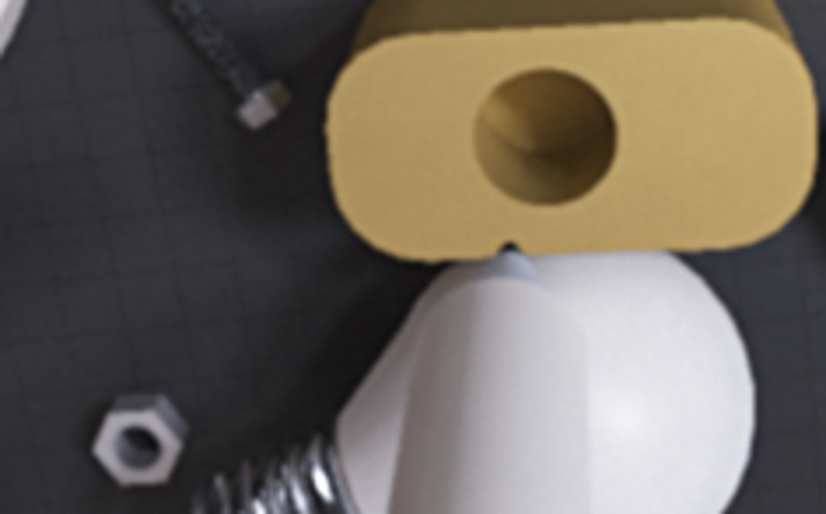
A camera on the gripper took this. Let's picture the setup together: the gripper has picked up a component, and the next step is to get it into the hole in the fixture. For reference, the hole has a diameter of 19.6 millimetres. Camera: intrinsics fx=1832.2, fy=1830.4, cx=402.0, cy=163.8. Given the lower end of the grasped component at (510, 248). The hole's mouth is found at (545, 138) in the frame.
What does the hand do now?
Swing the component's rear end 2° towards the camera, pivoting on its leading end. Shift the component 3.6 mm right. Then slide it straight in.
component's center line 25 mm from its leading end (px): (502, 347)
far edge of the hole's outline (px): (541, 206)
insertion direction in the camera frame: [0.08, -0.32, 0.95]
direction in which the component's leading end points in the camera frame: [0.09, -0.35, 0.93]
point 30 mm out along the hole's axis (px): (543, 214)
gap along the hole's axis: 42.7 mm
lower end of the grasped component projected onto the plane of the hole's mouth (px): (519, 133)
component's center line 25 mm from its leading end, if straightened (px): (503, 338)
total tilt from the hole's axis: 2°
